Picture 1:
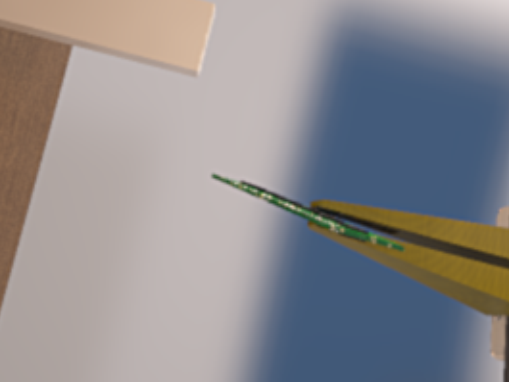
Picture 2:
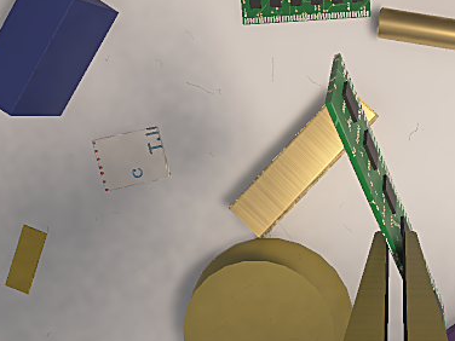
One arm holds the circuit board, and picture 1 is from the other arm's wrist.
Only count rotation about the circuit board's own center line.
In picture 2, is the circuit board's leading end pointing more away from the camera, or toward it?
Away
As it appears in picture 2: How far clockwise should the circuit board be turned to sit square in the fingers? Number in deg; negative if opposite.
20
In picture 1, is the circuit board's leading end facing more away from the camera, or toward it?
Toward
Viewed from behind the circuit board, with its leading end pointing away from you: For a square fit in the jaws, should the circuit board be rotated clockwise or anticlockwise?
Clockwise
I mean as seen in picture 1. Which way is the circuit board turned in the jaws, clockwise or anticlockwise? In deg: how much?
20 degrees clockwise
